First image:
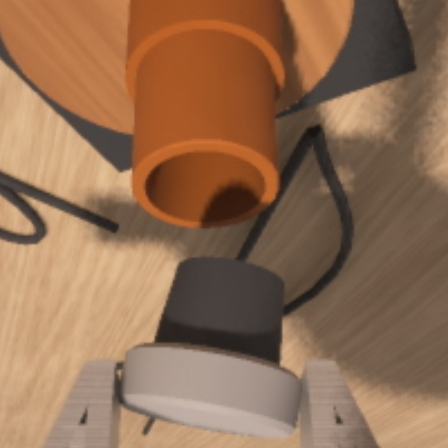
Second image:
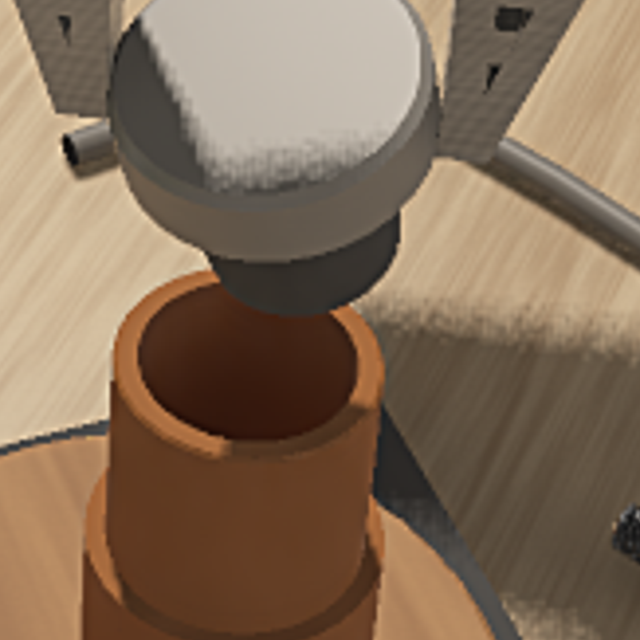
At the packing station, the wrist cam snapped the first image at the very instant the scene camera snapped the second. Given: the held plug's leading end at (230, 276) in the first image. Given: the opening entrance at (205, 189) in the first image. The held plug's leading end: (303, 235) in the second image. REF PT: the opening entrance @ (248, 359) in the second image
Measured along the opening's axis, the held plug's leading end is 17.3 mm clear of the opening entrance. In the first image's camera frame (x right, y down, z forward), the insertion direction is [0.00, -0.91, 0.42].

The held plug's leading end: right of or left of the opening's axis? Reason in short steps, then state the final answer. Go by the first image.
Leading end at (230, 276), opening at (205, 189)
Gap along the axis ≈ 17.3 mm
Pushed straight in, it lands at (228, 190)
Its miss has a component of 23.6 px right
Scale that way ≈ 5.67 px/mm
Offset = 23.6 / 5.67 = 4.2 mm
Final answer: Right

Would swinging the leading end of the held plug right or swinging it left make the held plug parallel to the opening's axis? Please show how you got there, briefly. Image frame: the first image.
Leading end at (230, 276)
20 mm back along its center line: (209, 393)
If it were straight, that would be at (232, 389)
The difference has a component of 23.6 px left
At about 6.34 px/mm, that's 23.6 / 6.34 = 3.7 mm
Its rear end leans asin(3.7 / 20) = 11° that way, so its leading end points right
Final answer: Left

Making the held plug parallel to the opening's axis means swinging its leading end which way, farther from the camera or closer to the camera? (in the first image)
Farther
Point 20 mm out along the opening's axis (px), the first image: (205, 290)
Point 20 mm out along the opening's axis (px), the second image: (260, 206)
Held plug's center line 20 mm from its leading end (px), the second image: (273, 101)
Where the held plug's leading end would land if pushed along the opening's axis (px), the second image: (291, 366)

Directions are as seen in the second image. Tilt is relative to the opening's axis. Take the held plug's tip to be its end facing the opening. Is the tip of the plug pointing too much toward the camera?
No
